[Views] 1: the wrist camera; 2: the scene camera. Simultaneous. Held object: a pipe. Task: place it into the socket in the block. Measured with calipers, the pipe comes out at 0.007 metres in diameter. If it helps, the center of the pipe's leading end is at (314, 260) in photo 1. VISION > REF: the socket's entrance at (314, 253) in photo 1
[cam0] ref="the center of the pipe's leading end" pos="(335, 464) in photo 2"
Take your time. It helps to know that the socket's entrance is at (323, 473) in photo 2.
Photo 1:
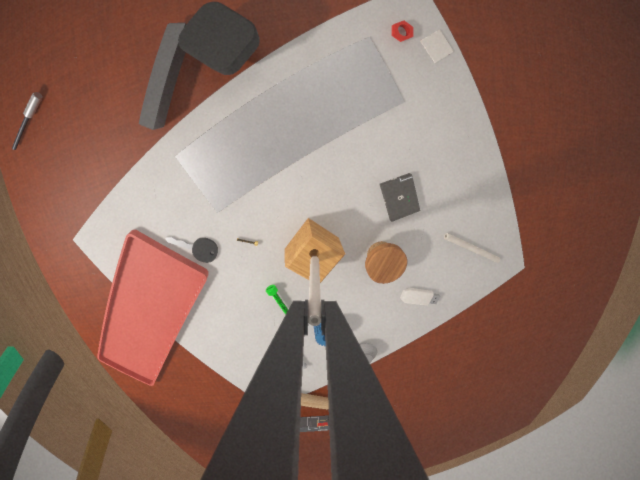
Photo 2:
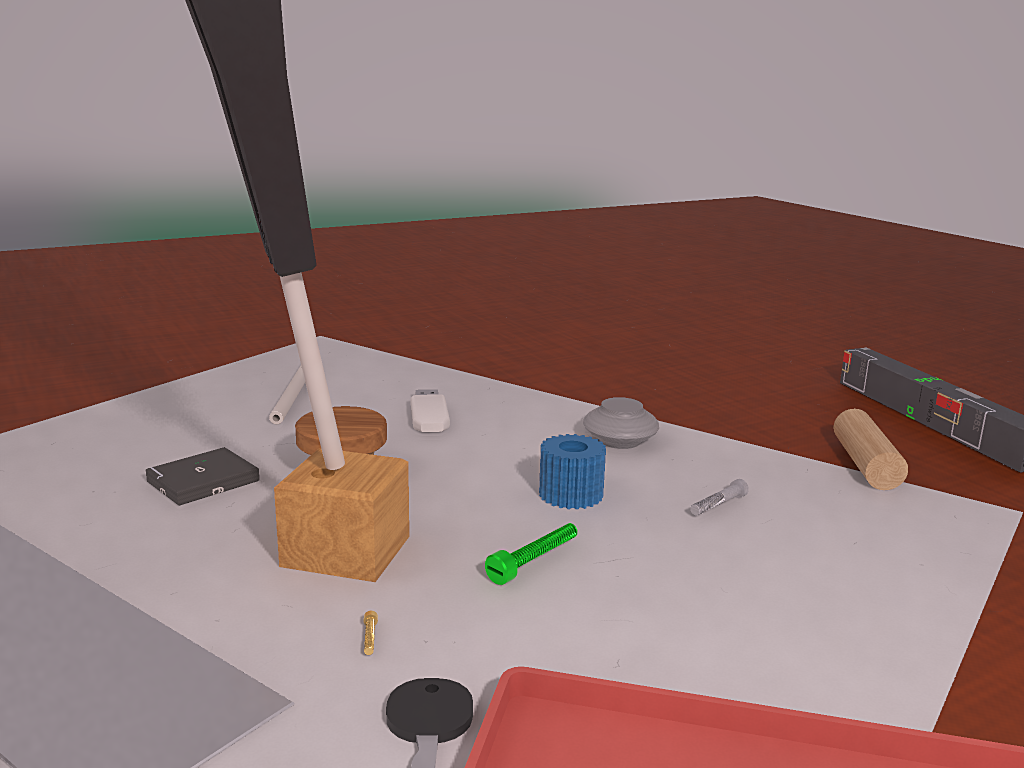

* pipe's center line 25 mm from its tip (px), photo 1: (314, 271)
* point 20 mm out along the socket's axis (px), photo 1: (317, 266)
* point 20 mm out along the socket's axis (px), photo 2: (320, 422)
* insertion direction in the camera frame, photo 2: [-0.02, 0.94, 0.33]
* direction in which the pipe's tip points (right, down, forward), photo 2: [0.11, 0.87, 0.48]
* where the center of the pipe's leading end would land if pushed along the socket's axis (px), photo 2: (335, 471)
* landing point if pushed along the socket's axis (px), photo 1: (314, 258)
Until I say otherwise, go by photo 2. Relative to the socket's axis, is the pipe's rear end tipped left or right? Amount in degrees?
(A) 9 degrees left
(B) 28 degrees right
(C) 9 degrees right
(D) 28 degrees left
A
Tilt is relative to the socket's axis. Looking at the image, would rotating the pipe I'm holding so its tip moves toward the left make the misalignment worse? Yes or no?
No
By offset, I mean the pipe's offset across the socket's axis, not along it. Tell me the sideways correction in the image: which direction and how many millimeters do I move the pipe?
Left, 5 mm
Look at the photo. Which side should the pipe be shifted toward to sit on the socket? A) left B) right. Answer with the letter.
A
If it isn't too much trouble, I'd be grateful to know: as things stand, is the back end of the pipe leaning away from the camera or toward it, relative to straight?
Toward
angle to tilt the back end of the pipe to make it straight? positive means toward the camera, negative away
-8°
